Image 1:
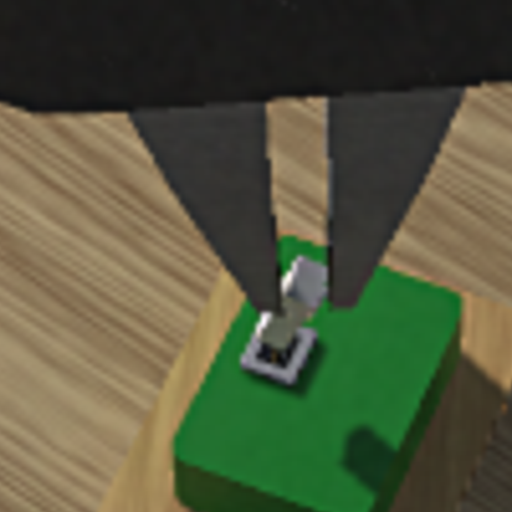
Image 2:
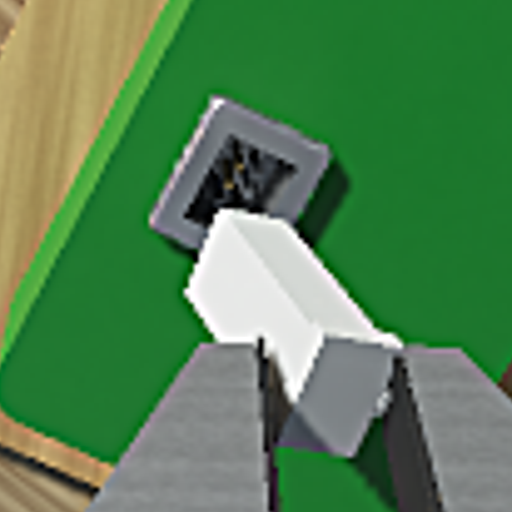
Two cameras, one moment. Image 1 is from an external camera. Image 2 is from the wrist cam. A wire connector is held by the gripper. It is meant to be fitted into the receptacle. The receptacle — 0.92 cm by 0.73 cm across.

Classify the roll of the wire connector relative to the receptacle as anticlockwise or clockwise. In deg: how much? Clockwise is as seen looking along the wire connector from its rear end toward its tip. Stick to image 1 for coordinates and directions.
Anticlockwise, 7 degrees
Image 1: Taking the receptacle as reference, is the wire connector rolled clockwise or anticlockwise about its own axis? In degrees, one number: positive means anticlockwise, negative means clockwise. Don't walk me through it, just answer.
7
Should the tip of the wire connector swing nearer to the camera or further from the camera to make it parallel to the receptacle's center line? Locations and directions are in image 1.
Nearer
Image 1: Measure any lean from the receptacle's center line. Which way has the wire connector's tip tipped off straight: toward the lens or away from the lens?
Away from the lens, by 8°.
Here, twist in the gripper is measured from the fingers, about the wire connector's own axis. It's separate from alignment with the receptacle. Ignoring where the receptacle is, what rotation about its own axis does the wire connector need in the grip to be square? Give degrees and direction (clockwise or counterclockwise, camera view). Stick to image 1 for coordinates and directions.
21° counterclockwise
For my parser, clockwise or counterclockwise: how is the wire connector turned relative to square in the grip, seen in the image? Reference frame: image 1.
clockwise
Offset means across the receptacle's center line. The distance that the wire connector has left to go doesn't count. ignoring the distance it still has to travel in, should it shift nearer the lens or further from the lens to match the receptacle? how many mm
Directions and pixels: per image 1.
further from the lens, 2 mm
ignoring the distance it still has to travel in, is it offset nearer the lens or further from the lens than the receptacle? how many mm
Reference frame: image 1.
nearer the lens, 2 mm
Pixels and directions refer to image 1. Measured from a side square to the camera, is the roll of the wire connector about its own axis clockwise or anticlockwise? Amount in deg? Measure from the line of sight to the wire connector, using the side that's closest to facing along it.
Hard to tell from this view: probably between 6 degrees clockwise and 30 degrees anticlockwise. A closer look or another angle would help.
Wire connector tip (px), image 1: (273, 328)
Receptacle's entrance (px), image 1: (278, 347)
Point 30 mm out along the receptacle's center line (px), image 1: (277, 267)
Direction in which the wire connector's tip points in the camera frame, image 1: [-0.30, 0.45, 0.84]
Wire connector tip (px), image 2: (234, 254)
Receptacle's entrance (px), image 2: (240, 192)
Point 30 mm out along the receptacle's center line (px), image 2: (260, 322)
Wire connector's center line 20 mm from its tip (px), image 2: (325, 378)
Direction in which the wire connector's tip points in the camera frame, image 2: [-0.28, -0.45, 0.85]
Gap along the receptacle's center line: 11 mm
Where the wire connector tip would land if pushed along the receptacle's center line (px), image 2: (229, 213)
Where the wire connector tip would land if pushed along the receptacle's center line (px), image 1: (274, 356)
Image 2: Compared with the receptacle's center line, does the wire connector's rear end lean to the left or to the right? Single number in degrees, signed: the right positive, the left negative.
17
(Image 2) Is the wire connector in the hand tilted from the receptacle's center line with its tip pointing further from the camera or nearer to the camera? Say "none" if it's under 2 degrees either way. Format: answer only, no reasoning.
Nearer
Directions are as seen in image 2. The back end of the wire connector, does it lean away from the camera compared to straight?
Yes
